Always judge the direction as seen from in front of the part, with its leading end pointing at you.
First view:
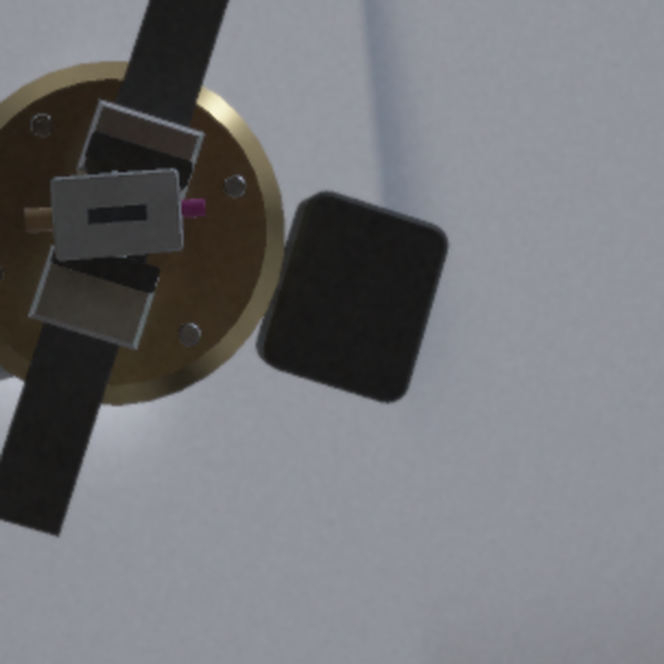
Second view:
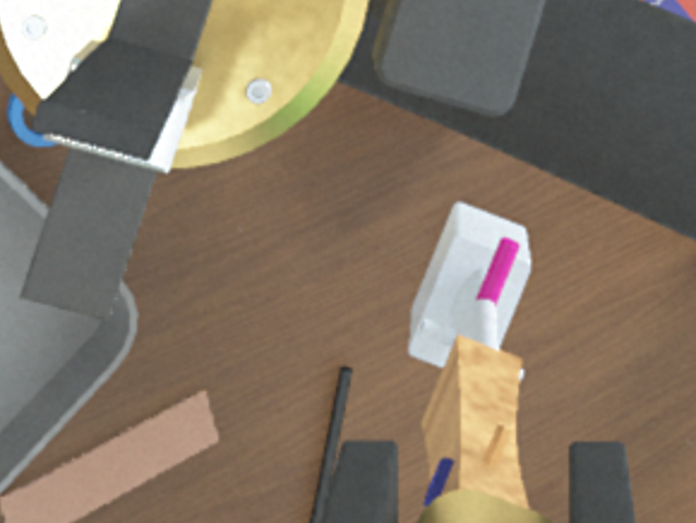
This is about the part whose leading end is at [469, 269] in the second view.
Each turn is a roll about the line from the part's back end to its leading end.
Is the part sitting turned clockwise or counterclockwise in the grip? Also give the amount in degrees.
Counterclockwise, 22.0 degrees
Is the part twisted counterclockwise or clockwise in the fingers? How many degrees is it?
Counterclockwise, 22.0 degrees
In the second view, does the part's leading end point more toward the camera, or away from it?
Away
